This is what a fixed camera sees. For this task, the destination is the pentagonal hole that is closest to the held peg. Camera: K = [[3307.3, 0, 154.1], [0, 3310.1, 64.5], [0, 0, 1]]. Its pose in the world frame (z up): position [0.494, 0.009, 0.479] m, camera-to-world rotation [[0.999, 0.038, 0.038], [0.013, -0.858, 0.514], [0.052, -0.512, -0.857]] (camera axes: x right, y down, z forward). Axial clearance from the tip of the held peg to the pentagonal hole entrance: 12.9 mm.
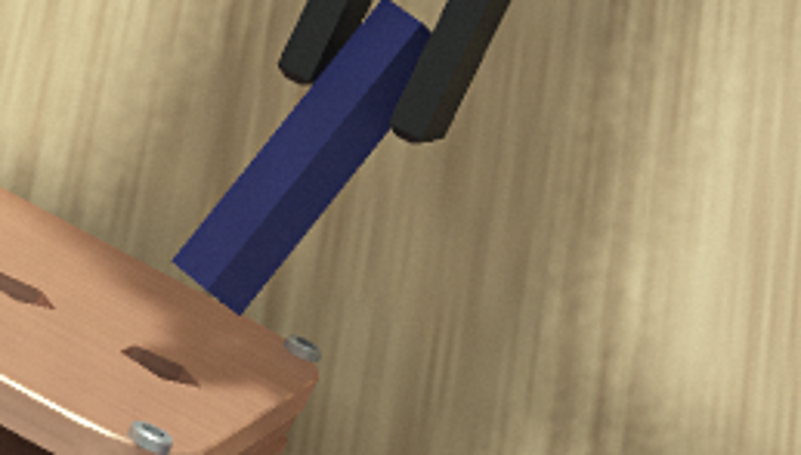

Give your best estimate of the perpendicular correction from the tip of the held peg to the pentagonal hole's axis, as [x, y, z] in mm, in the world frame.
[-0.8, 0.5, 0.0]
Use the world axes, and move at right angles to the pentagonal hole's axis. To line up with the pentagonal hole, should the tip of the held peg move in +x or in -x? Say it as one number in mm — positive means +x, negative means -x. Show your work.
Move right ≈ -0.9 mm, along [0.91, -0.38, -0.14]
Move away from the camera ≈ 0.2 mm, along [0.14, 0.61, -0.78]
x: -0.9 × 0.91 + 0.2 × 0.14 = -0.8 mm
Answer: -0.8
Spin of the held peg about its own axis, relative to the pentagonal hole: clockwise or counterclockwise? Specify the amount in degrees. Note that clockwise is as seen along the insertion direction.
6° clockwise
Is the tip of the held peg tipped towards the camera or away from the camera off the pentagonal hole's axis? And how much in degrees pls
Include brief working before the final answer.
If it were straight, the held peg would be seen about 78° from end-on
It's seen about 89° from end-on
Its back end leans 89 - 78 = 11° away from the camera, so its tip points towards the camera
Answer: 11° towards
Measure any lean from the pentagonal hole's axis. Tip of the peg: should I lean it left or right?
Right.
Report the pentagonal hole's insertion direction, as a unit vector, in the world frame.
[-0.38, -0.69, -0.61]
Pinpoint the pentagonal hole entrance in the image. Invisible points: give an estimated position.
(160, 365)
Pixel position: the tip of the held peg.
(204, 288)
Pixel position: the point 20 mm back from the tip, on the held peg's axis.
(294, 177)
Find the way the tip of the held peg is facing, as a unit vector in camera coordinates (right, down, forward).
[-0.63, 0.78, -0.02]
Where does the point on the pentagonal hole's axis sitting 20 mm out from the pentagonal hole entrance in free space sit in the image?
(220, 240)
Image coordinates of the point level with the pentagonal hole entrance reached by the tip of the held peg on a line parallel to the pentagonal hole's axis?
(166, 369)
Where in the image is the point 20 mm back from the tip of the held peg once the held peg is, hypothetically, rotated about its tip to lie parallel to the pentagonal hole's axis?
(265, 161)
